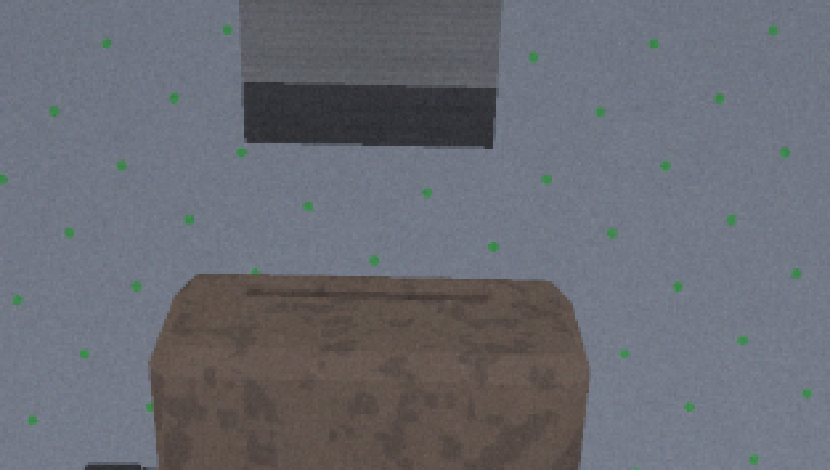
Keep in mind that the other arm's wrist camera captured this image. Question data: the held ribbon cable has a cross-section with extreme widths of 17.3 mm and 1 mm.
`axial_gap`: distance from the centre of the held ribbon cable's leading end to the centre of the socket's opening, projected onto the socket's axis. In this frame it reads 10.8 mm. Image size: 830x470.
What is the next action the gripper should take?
It's lined up and straight, so slide it straight in.
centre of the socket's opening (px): (367, 292)
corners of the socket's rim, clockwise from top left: (248, 285), (488, 291), (489, 299), (245, 294)
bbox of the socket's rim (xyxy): [245, 285, 489, 299]
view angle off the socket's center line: 69°
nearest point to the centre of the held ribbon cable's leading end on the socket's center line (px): (369, 143)
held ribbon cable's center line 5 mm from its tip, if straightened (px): (369, 67)
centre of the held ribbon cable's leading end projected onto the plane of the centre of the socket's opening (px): (367, 292)
